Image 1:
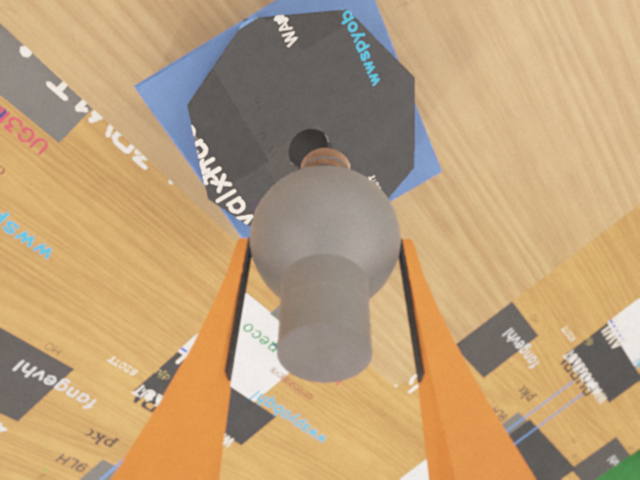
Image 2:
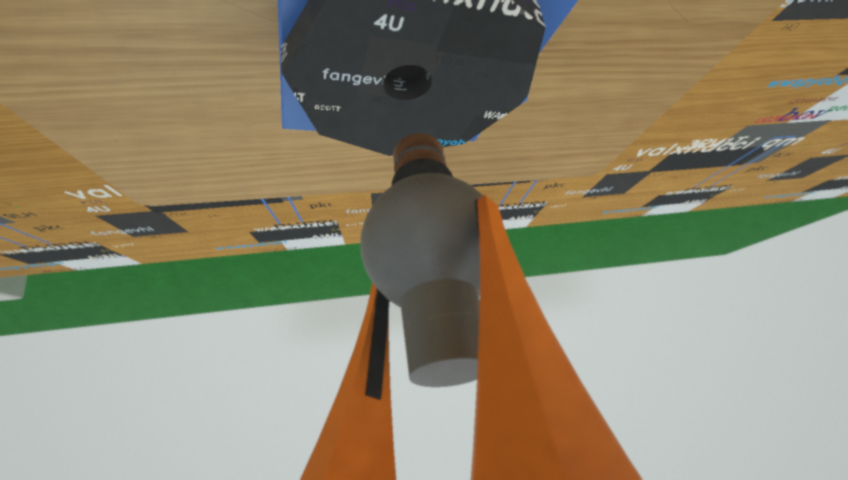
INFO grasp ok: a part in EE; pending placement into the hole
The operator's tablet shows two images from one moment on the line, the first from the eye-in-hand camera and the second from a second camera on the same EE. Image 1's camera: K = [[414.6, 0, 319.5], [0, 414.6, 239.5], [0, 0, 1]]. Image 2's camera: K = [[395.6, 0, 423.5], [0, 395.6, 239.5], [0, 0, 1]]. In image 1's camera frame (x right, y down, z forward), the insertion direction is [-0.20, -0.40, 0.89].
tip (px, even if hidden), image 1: (325, 170)
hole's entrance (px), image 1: (310, 151)
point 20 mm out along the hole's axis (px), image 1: (321, 164)
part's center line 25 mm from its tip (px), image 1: (325, 214)
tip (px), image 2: (418, 152)
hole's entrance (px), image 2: (407, 83)
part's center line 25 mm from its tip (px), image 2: (426, 212)
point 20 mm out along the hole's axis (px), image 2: (414, 133)
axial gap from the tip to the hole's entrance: 27 mm
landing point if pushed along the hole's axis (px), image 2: (408, 83)
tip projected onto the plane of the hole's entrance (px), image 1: (310, 151)

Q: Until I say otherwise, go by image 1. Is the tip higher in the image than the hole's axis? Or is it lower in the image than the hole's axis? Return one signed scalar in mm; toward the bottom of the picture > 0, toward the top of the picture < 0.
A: 0

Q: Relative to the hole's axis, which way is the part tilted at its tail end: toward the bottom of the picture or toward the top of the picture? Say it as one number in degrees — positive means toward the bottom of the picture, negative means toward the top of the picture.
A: 13.6
